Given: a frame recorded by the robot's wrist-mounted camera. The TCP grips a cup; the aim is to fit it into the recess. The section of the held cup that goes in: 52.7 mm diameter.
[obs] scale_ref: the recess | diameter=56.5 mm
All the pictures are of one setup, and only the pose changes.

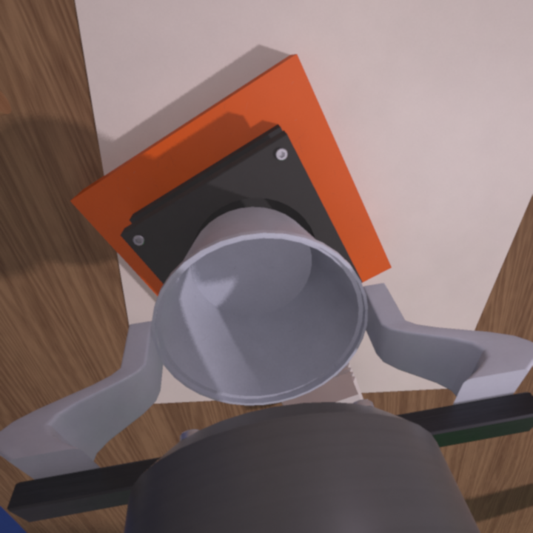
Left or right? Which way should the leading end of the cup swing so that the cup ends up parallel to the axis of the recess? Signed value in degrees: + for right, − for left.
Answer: 0
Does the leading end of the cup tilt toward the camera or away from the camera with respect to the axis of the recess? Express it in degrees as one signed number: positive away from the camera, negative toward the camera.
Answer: 0
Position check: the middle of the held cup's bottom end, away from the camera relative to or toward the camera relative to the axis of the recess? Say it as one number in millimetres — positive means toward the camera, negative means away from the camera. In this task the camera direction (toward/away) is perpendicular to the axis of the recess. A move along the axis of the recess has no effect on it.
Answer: 1.9
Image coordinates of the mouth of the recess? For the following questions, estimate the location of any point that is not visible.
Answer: (255, 258)

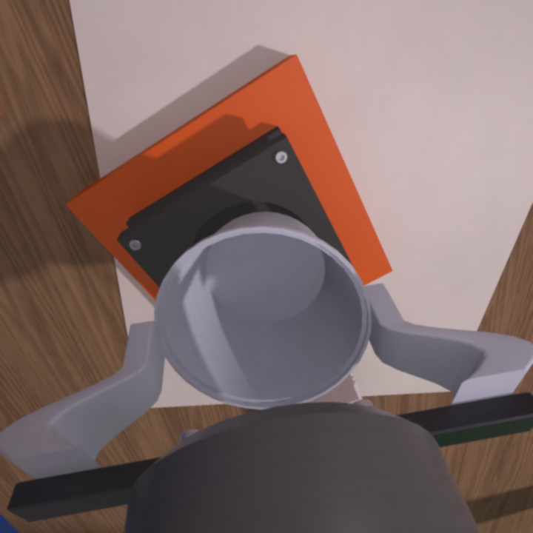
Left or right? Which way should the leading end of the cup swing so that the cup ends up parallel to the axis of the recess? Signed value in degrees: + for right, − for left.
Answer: -7
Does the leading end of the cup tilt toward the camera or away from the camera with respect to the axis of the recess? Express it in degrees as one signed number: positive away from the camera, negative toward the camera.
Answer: 6
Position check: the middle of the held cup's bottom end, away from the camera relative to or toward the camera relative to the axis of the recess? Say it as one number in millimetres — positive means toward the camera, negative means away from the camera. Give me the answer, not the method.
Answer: -1.3
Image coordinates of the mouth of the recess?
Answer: (254, 262)

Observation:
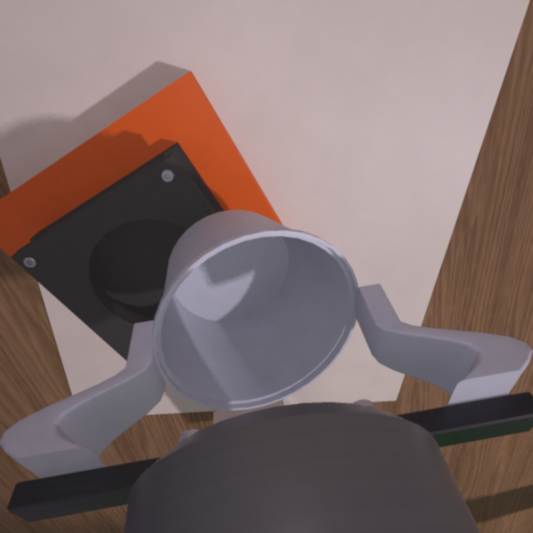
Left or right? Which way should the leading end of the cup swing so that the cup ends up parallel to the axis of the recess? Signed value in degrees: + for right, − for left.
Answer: 12
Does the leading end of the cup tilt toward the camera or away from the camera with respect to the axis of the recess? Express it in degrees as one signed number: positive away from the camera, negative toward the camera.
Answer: 4
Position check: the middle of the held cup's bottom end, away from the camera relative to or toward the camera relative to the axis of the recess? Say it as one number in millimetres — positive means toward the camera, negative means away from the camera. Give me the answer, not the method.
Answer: 13.9
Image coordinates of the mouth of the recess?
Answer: (156, 278)

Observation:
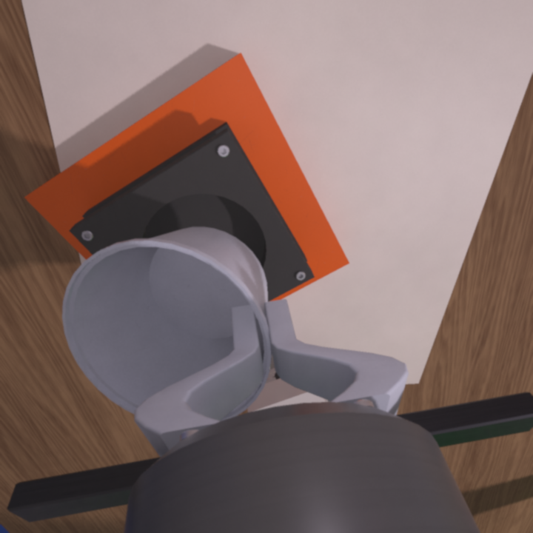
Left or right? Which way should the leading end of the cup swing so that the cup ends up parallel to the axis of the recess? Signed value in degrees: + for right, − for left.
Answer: -17
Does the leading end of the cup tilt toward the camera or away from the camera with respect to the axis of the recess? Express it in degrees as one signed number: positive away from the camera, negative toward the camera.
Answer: 5
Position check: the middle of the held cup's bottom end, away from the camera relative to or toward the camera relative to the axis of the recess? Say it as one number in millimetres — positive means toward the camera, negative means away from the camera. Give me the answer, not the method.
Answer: -6.4
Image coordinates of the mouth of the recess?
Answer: (205, 253)

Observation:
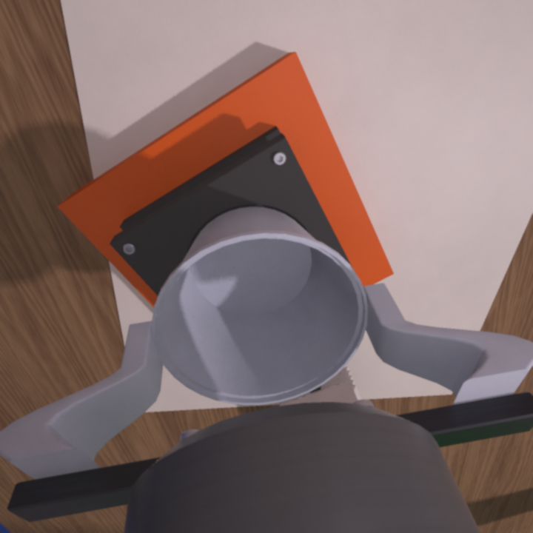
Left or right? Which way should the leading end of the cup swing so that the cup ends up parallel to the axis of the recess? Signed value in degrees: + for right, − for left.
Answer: 0
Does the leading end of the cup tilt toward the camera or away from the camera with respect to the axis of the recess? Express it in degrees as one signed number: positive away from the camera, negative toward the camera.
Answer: 0
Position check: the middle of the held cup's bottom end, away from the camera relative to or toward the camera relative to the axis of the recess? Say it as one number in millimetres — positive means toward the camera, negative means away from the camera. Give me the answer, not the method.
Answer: 1.5
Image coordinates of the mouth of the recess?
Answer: (252, 266)

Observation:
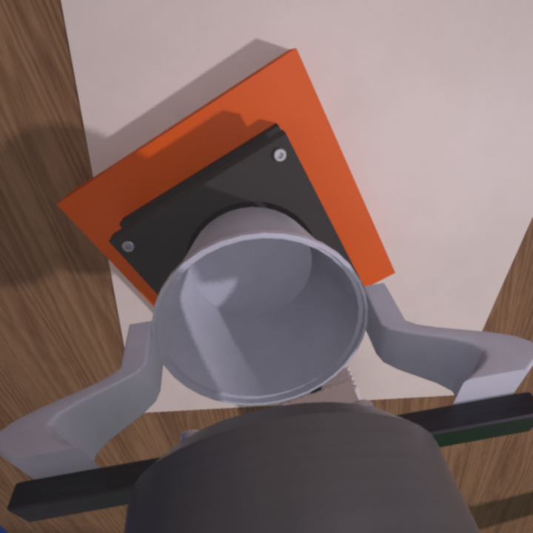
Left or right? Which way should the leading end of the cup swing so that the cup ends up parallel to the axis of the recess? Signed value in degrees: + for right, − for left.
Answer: 0
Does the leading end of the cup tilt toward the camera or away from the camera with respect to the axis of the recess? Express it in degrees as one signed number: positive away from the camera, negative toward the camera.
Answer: 0
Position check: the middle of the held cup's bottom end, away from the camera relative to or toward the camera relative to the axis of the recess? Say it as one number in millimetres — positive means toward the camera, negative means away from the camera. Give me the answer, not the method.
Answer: 0.0
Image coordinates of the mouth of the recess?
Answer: (252, 264)

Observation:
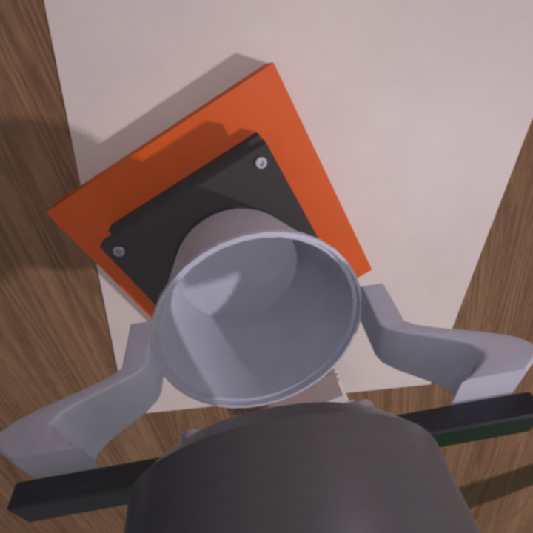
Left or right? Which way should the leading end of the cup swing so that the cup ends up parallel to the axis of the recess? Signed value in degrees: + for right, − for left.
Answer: 5
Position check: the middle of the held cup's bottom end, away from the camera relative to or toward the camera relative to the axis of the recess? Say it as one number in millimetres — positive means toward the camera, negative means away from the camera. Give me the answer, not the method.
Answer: 4.3
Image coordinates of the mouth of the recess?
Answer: (237, 265)

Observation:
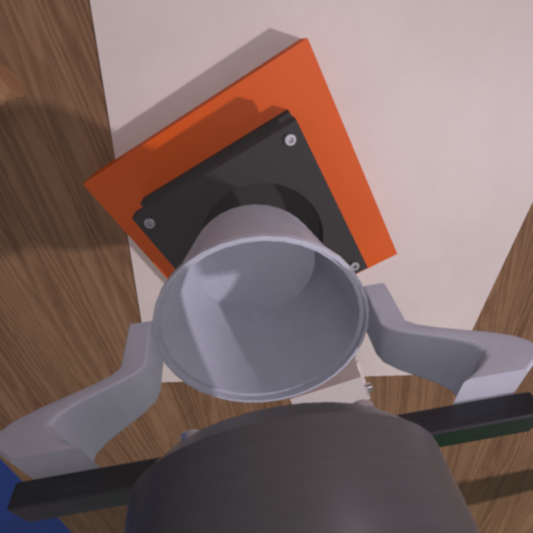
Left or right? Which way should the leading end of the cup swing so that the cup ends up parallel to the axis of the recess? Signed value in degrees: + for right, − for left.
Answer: 0
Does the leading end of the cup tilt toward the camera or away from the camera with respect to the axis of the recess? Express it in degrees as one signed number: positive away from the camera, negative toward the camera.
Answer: 0
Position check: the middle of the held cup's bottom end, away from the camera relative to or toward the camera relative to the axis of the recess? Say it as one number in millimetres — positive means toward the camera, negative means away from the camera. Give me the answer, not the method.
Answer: -0.4
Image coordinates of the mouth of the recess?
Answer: (262, 242)
